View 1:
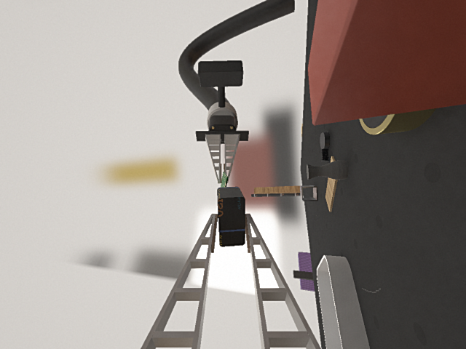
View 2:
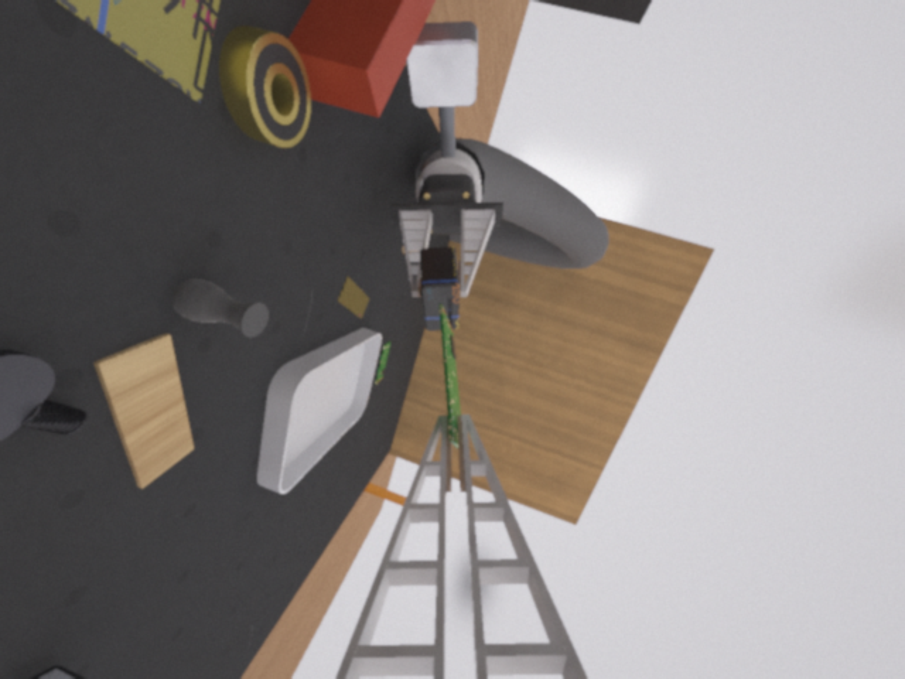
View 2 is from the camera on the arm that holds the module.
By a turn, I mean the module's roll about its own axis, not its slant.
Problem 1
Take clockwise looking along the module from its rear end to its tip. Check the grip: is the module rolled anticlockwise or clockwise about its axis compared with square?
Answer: anticlockwise
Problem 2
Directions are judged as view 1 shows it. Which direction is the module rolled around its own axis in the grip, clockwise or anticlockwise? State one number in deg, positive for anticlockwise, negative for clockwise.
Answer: -11
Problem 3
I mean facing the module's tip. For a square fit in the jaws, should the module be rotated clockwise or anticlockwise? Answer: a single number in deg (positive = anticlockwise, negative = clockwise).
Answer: 11
